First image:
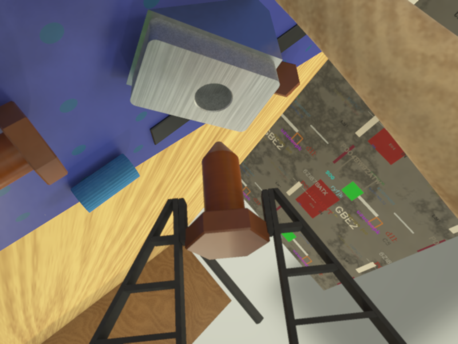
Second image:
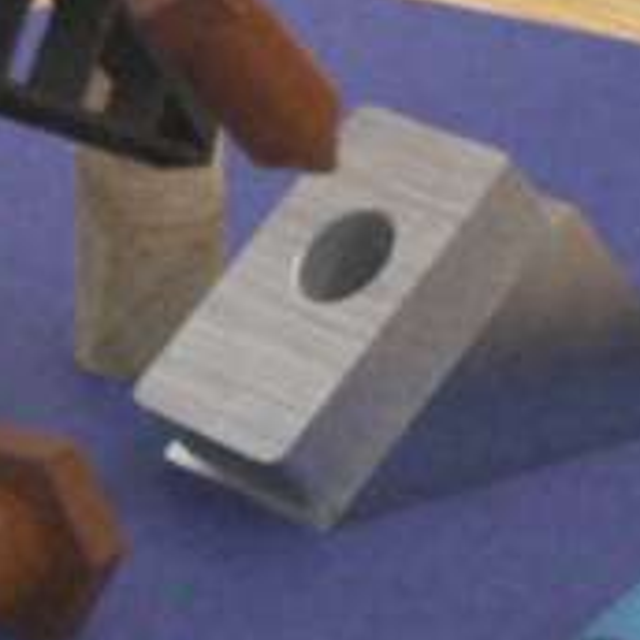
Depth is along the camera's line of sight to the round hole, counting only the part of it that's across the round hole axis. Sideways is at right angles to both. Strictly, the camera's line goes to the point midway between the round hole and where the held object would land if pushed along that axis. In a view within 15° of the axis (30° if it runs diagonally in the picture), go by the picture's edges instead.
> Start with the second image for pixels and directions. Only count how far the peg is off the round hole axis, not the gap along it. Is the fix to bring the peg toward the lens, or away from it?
Away from the lens, 5 mm.

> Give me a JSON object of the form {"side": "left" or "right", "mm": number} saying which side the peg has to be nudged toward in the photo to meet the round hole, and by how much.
{"side": "left", "mm": 6}

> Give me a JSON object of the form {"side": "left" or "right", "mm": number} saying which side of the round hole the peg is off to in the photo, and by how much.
{"side": "right", "mm": 6}
